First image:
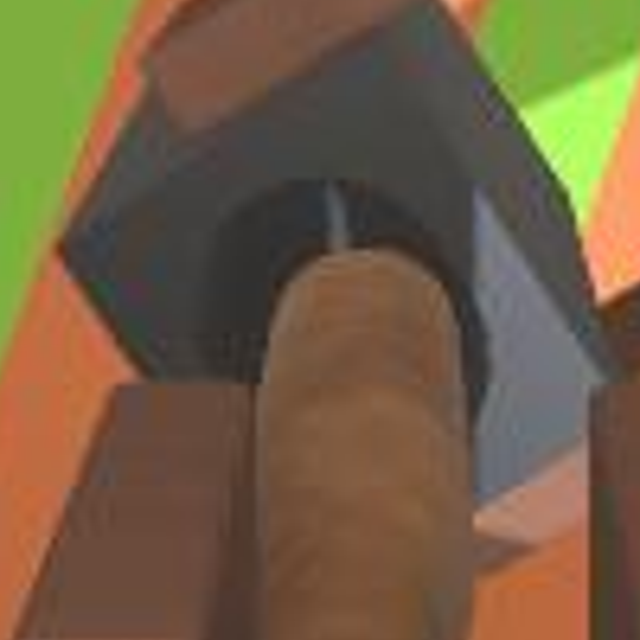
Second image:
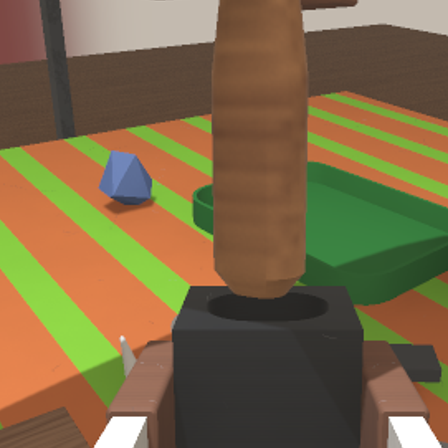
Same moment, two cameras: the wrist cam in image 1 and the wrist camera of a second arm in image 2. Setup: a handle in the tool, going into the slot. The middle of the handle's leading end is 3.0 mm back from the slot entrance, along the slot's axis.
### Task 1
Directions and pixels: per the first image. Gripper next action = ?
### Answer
Twist the handle 26.1 degrees counterclockwise, as seen from its tail end. Then push it straight in.
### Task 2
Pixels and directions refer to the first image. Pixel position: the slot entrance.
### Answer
[340, 334]
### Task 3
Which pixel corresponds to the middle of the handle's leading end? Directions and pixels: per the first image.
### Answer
[369, 354]
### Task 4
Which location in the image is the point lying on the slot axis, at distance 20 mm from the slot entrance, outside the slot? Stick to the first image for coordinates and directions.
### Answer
[330, 425]
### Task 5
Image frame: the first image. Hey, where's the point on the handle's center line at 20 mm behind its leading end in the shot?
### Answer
[364, 447]
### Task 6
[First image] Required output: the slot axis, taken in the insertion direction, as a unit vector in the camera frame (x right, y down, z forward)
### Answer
[0.02, -0.13, 0.99]
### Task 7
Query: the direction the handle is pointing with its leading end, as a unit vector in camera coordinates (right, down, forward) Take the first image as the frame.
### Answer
[0.01, -0.12, 0.99]
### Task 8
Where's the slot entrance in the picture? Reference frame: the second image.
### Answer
[267, 305]
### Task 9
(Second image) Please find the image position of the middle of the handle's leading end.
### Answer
[259, 291]
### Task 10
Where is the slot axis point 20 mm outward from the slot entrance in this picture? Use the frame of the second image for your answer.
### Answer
[267, 193]
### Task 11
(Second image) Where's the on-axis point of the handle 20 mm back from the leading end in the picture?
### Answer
[259, 177]
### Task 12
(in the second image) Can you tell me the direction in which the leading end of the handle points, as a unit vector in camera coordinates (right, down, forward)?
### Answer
[0.00, 0.97, 0.22]
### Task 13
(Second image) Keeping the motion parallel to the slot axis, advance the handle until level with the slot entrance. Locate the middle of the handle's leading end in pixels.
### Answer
[259, 307]
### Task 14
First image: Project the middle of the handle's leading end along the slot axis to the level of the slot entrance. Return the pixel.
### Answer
[370, 342]
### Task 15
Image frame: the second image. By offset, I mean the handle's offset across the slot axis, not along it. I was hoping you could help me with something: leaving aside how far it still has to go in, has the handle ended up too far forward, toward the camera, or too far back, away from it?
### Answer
forward
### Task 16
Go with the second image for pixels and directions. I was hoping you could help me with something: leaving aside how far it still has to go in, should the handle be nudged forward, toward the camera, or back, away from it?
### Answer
back
